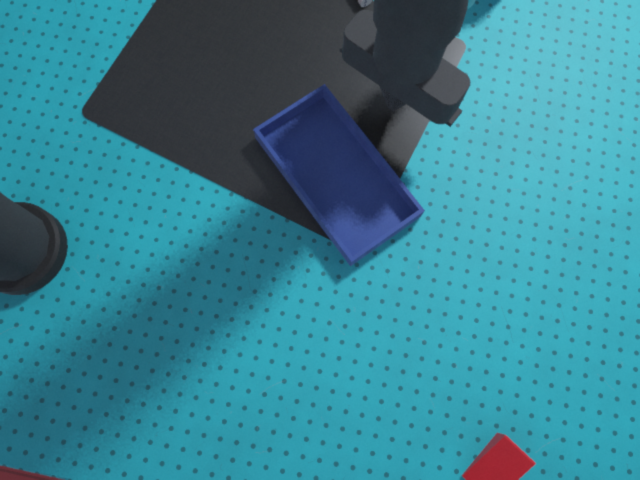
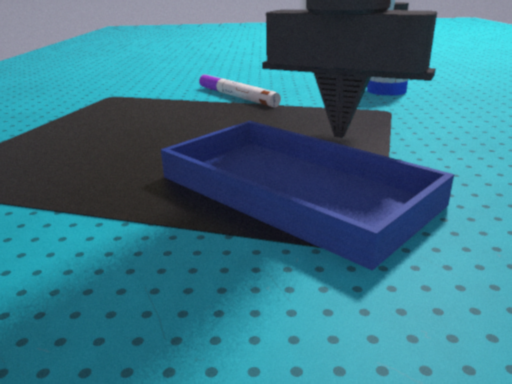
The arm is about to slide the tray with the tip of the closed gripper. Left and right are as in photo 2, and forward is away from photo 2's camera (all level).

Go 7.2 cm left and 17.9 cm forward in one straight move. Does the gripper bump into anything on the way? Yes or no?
Yes
